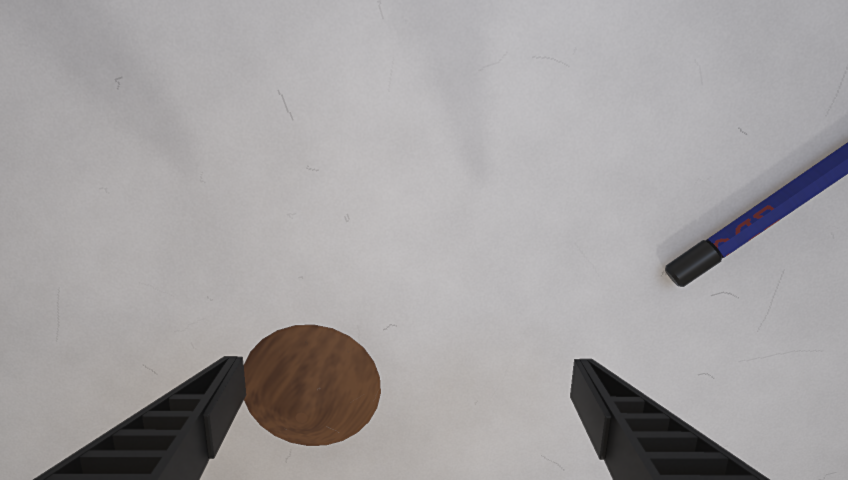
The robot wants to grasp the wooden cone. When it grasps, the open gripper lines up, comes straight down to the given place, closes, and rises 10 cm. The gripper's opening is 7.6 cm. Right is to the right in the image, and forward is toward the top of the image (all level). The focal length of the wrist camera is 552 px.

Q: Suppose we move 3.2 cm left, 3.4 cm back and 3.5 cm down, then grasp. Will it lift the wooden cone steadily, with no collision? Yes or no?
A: No

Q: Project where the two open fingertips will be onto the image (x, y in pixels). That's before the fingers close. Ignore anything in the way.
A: [182, 412] and [428, 413]

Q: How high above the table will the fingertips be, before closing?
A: 1.1 cm

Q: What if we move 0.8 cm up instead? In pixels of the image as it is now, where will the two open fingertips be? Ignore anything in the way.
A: [234, 395] and [581, 396]

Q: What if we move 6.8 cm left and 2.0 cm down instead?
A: [5, 338] and [295, 340]
